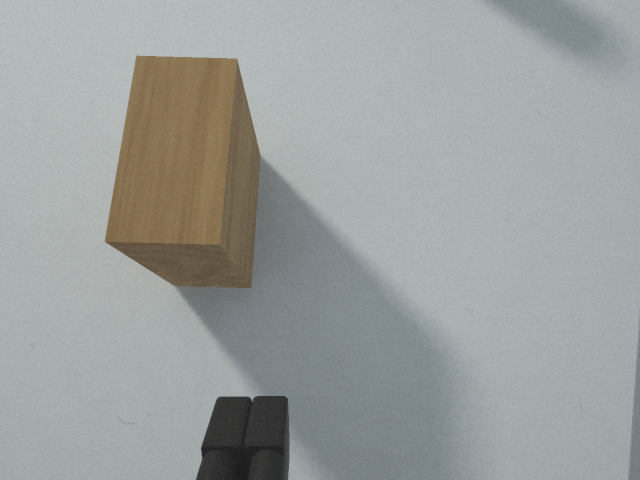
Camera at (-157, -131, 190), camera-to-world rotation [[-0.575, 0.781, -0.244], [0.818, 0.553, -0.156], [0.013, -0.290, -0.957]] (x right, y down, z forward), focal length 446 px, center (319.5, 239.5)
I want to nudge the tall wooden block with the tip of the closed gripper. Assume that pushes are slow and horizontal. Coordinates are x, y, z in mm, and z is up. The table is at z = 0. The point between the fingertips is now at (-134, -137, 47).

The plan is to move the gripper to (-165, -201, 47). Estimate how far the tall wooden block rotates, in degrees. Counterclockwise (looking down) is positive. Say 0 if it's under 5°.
-8
